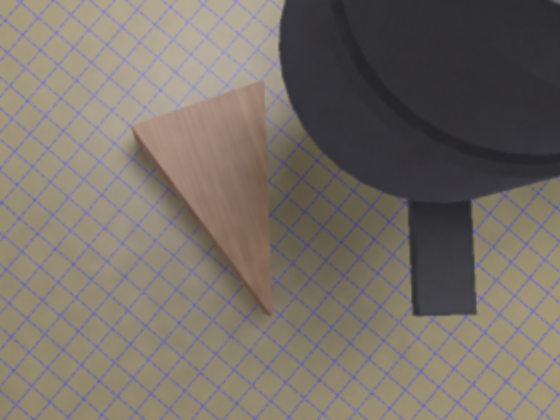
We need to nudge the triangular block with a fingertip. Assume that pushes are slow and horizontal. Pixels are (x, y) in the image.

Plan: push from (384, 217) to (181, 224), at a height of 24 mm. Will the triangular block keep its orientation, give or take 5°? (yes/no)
no
